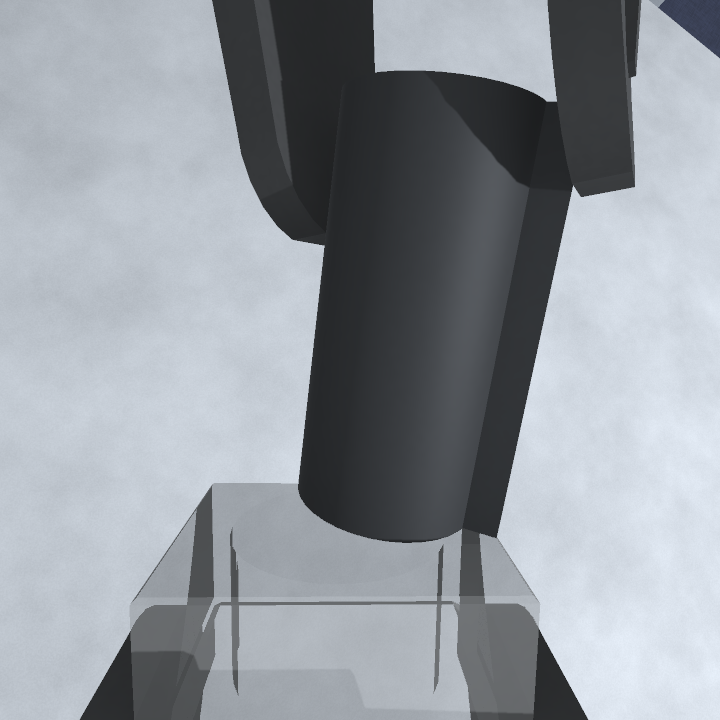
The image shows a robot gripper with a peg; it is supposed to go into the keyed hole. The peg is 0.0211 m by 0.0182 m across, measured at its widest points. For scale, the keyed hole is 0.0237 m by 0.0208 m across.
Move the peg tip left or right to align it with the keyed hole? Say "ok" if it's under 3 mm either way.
left

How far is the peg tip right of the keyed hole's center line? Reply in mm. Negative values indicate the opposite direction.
+4.6

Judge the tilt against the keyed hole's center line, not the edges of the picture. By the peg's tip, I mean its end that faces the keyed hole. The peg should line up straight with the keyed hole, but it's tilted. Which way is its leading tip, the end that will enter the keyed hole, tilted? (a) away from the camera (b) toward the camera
a

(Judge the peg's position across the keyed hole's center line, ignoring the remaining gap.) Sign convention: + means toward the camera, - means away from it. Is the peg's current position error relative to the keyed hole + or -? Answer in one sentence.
The error is -.

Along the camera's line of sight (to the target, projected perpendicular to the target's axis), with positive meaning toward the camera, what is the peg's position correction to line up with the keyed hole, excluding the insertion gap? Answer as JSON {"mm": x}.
{"mm": 4.0}

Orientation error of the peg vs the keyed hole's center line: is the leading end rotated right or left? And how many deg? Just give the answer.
left, 7°

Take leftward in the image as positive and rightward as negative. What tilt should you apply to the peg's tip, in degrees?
-7°

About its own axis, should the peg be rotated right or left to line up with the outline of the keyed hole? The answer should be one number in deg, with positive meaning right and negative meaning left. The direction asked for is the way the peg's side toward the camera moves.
+22

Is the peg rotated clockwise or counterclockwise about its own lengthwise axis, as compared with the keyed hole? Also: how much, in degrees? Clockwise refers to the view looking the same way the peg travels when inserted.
clockwise, 22°

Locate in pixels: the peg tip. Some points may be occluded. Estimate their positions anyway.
(384, 492)

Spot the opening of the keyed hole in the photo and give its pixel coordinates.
(338, 526)

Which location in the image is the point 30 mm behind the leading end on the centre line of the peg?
(429, 197)

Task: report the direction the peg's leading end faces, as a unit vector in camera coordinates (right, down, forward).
[-0.13, 0.96, 0.24]

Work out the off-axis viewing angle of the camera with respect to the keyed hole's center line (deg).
65°

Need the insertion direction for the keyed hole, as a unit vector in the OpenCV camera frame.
[-0.01, 0.99, 0.12]

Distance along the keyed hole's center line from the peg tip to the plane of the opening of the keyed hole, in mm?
2.1 mm

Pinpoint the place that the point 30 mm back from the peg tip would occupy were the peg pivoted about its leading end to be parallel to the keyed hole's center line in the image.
(390, 199)
